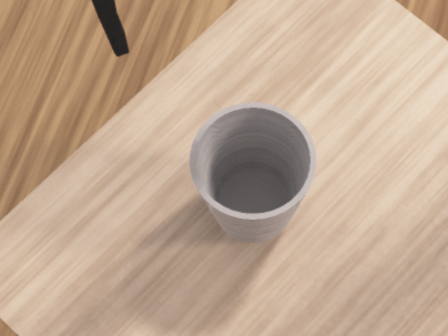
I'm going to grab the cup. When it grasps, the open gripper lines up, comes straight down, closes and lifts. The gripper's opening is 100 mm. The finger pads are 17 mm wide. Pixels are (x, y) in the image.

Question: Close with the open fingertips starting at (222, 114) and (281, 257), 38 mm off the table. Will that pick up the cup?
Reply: Yes
